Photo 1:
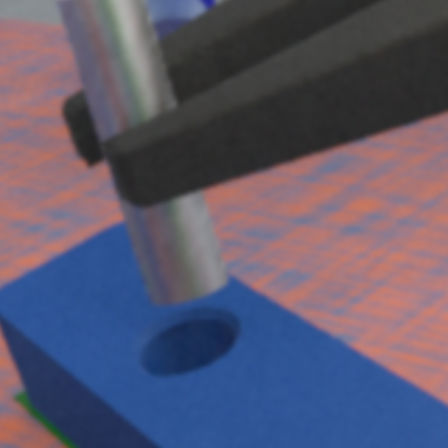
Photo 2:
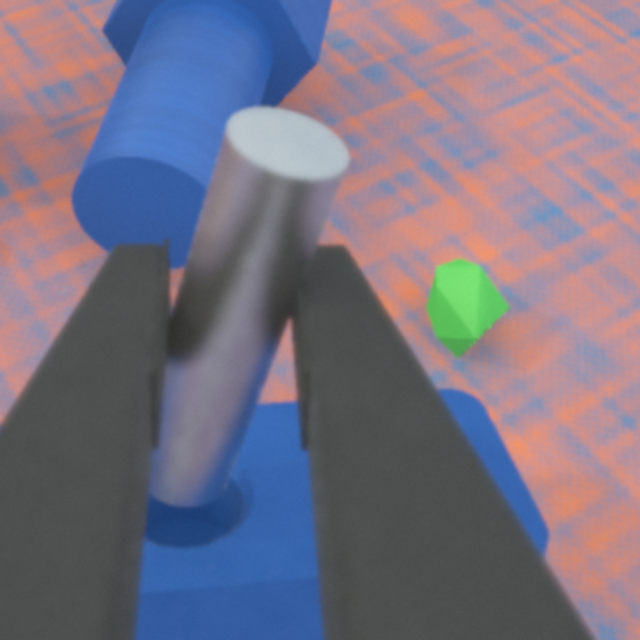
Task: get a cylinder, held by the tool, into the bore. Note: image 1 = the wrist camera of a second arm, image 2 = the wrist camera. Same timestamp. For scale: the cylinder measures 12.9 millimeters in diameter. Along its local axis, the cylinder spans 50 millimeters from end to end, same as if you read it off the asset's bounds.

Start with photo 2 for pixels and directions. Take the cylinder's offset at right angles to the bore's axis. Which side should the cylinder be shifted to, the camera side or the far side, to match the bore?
The far side, 3 mm.
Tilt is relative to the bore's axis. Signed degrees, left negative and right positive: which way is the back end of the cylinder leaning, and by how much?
+14°
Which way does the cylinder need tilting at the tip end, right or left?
Right
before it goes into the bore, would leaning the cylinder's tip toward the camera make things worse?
no
